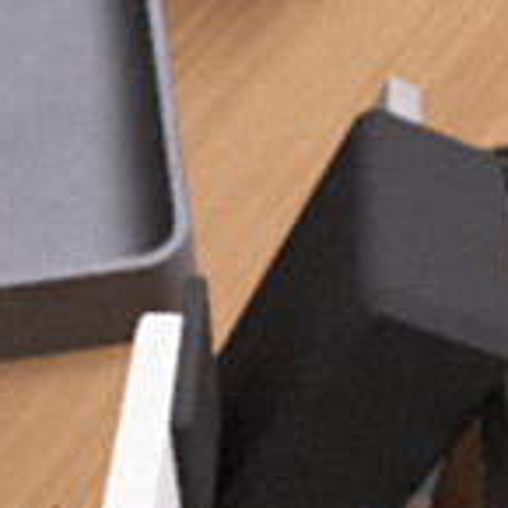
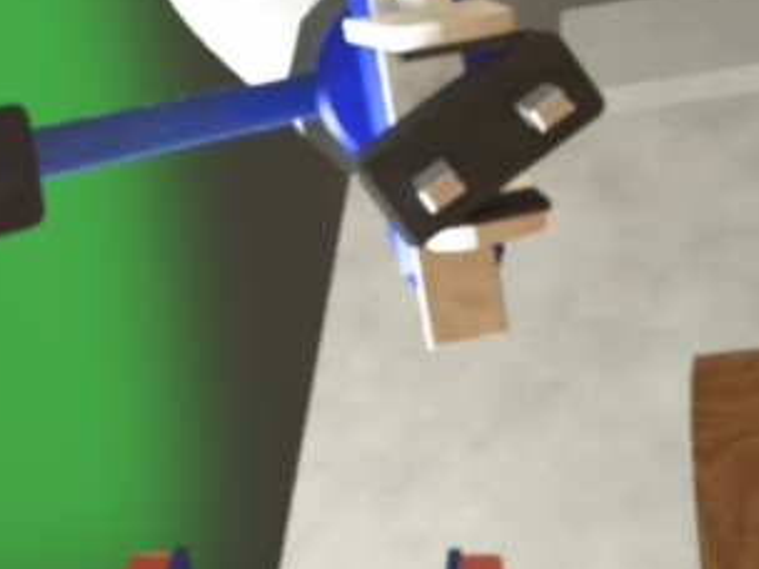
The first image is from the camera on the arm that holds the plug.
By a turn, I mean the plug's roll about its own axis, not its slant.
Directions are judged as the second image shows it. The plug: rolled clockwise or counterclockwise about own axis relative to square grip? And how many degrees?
counterclockwise, 26°
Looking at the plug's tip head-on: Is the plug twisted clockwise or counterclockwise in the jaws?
counterclockwise
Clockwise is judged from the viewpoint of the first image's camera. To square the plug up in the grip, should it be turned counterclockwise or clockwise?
counterclockwise
